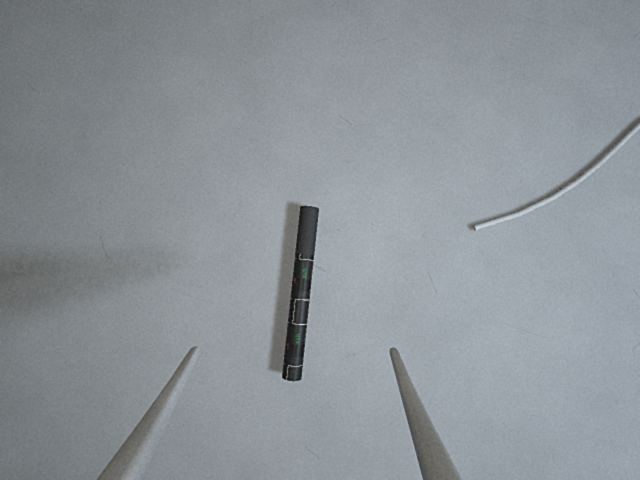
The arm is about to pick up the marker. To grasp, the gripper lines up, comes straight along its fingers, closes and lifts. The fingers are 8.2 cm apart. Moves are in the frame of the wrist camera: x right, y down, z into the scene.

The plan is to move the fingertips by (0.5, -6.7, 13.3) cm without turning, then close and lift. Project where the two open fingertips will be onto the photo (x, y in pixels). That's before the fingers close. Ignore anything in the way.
(264, 217) and (360, 217)

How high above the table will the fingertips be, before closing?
0.5 cm

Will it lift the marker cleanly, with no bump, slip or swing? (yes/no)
yes

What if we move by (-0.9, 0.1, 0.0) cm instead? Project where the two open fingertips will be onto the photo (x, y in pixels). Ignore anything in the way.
(179, 351) and (369, 352)

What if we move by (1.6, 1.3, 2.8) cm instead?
(250, 355) and (407, 356)

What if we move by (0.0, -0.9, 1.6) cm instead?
(212, 319) and (382, 321)

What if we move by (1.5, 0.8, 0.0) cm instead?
(235, 368) and (425, 369)

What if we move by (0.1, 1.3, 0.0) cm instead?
(201, 380) and (390, 381)

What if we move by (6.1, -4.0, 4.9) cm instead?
(335, 251) and (474, 252)

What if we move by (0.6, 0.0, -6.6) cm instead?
(112, 452) and (485, 454)

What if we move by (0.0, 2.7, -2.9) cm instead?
(167, 457) and (408, 459)
